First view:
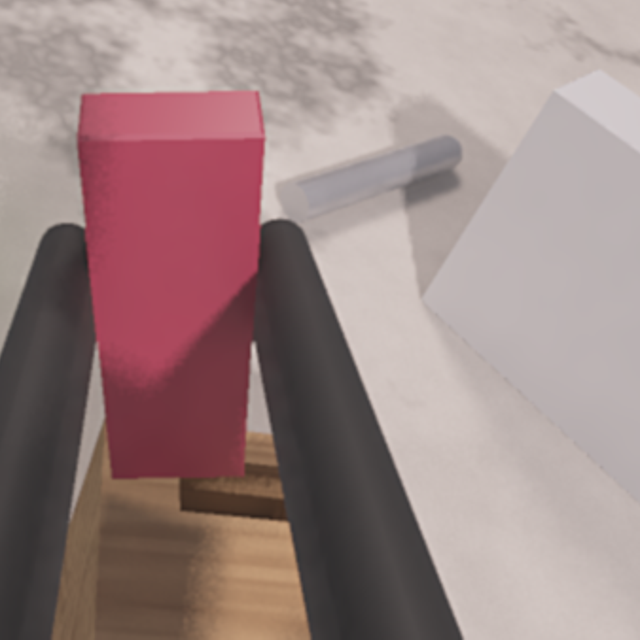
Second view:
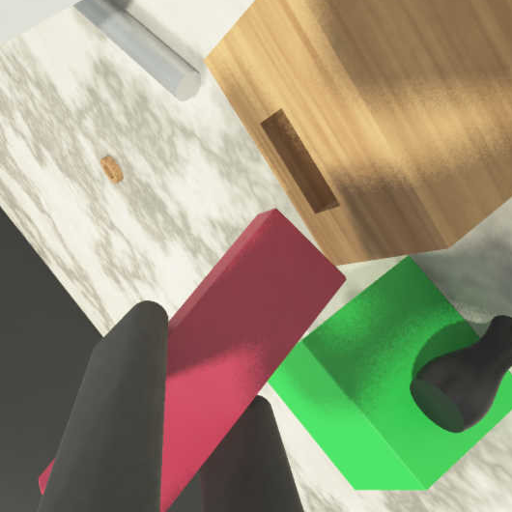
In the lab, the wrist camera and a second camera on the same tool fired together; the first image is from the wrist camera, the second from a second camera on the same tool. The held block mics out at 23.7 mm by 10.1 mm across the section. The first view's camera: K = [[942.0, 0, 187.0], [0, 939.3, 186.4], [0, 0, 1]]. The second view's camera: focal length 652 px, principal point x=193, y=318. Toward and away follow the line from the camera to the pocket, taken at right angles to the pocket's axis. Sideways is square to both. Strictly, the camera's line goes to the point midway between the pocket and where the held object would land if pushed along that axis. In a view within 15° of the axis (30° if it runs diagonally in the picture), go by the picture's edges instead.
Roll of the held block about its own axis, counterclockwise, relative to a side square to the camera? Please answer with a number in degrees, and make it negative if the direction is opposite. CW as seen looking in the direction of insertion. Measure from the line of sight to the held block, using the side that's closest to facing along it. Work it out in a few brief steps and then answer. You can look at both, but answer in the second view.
Across its tip, its midline runs from x=268, y=211 to x=335, y=276
Square to the camera, that would run from x=264, y=214 to x=341, y=274
So it's rolled about 17° clockwise
=> -17
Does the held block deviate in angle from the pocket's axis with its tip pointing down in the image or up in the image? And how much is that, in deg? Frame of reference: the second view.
14° up
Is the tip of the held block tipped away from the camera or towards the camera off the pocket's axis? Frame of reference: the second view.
towards
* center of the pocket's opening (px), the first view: x=243, y=489
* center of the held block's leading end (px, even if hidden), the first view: x=177, y=455
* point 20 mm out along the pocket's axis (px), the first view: x=273, y=433
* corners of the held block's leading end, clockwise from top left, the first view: x=116, y=435, x=237, y=433, x=240, y=475, x=114, y=478
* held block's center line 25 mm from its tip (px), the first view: x=175, y=370
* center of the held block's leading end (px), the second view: x=302, y=244
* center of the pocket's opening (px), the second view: x=299, y=163
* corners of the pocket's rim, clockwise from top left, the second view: x=259, y=123, x=281, y=108, x=340, y=205, x=315, y=213
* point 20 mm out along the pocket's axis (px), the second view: x=234, y=209
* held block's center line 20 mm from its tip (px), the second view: x=250, y=309
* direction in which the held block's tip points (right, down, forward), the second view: [0.63, -0.76, 0.18]
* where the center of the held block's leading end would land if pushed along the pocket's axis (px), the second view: x=335, y=219
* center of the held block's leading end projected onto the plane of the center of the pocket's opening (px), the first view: x=164, y=484
